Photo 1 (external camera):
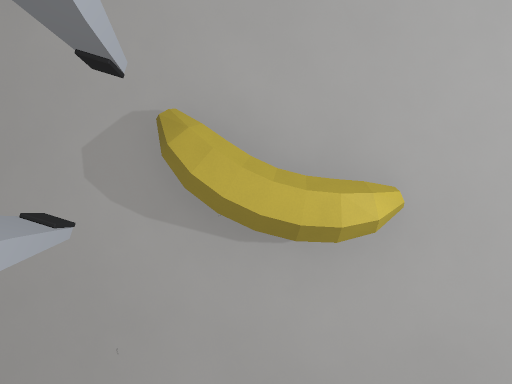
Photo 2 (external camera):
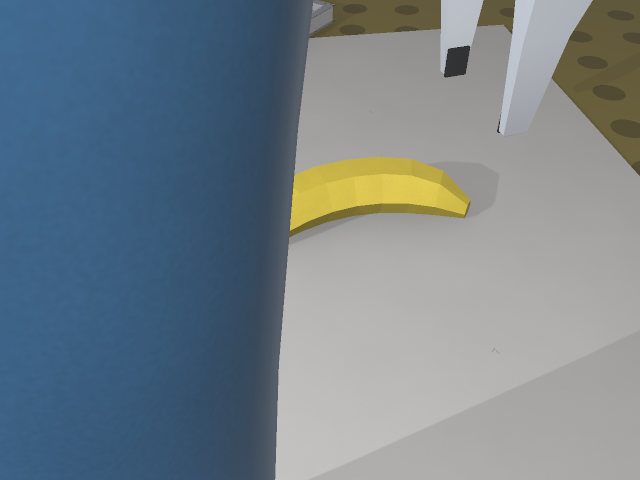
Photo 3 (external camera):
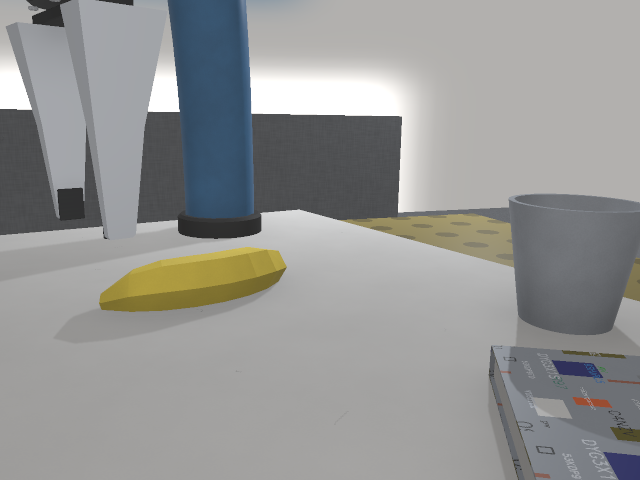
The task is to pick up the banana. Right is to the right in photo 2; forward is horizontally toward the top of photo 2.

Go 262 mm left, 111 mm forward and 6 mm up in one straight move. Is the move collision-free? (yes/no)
no
